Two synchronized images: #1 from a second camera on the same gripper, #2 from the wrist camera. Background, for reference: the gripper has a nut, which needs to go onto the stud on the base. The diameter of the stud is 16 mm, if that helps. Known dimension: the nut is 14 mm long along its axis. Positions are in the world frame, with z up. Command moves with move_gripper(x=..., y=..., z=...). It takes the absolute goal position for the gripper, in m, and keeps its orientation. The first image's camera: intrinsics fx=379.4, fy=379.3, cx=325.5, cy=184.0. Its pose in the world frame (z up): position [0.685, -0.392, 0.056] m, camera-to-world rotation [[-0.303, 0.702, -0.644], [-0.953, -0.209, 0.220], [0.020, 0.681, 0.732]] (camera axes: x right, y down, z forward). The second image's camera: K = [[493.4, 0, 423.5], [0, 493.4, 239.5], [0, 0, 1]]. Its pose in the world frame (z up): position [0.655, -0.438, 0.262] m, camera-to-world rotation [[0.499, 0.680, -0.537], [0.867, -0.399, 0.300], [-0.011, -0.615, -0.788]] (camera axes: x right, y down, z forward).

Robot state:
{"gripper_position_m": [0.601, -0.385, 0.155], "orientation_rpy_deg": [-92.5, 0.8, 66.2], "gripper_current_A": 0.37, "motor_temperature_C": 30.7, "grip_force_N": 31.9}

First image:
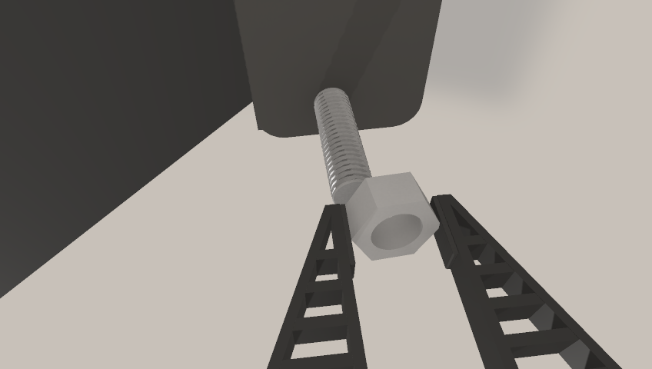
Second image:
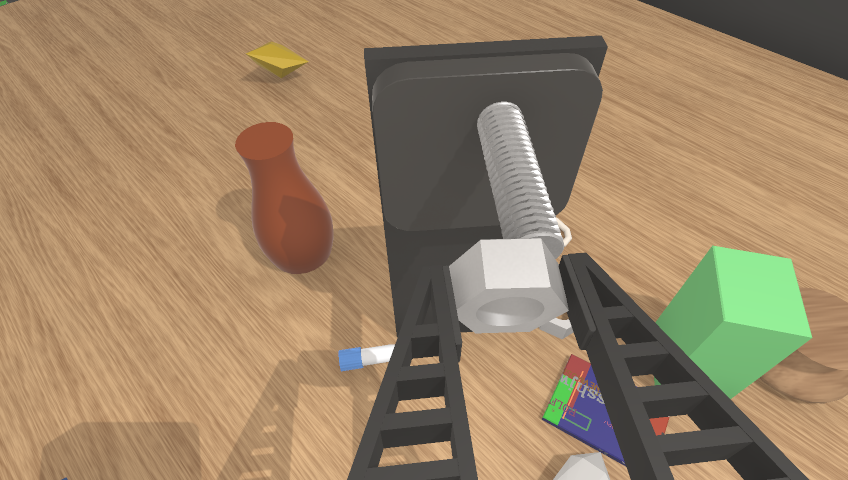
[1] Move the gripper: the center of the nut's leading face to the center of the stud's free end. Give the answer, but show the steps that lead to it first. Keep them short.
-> Now at [0.601, -0.385, 0.155]
Move by [0.001, 0.010, -0.001]
x: 0.601 + 0.001 = 0.602
y: -0.385 + 0.010 = -0.375
z: 0.155 - 0.001 = 0.154
Final answer: move_gripper(x=0.602, y=-0.375, z=0.154)
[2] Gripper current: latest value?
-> 0.37 A
